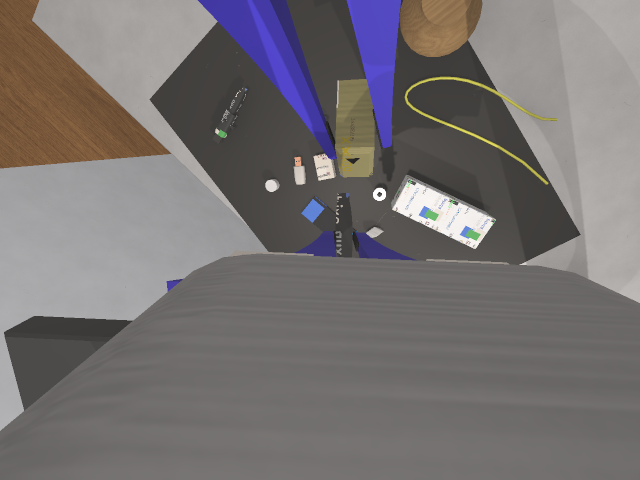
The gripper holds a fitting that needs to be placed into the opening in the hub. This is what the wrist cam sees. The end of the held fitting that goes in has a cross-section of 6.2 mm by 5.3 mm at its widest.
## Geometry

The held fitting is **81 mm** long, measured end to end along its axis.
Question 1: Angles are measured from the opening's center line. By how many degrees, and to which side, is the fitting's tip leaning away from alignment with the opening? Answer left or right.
3 degrees, left
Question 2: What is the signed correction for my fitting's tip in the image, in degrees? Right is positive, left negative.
3°
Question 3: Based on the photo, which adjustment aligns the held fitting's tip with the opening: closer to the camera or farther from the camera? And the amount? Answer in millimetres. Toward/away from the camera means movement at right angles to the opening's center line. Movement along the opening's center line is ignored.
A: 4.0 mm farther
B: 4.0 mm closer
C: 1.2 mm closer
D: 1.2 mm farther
B
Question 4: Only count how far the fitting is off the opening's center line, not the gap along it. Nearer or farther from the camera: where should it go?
nearer
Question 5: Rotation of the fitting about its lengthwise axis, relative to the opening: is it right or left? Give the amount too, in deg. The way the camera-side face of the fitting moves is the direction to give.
Hard to tell from this view: probably between 33° left and 7° right. A closer look or another angle would help.
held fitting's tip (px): (343, 194)
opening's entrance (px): (352, 160)
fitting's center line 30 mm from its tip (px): (344, 250)
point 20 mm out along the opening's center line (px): (351, 196)
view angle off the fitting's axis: 74°
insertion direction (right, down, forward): [0.05, -0.97, 0.22]
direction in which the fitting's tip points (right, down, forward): [-0.01, -0.99, 0.13]
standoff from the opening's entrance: 17.3 mm
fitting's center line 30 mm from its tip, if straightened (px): (341, 249)
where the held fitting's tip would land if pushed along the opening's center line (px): (344, 163)
